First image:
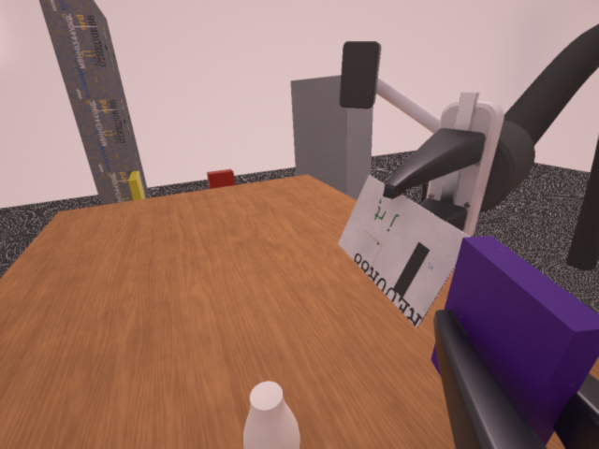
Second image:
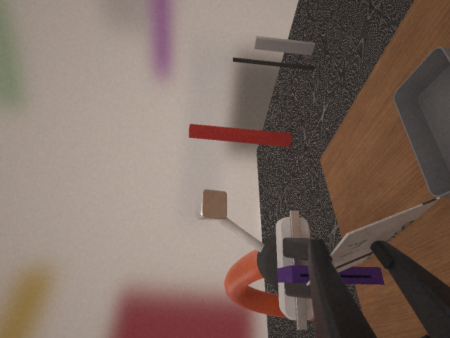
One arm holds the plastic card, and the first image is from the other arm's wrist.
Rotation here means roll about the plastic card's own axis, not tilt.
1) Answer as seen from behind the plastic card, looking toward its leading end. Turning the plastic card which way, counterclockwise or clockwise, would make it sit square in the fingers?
Clockwise

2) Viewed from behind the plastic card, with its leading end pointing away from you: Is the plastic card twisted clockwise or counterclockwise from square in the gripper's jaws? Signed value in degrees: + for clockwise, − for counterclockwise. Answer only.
-20

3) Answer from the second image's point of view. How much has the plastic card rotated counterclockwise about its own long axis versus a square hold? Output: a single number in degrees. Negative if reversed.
20
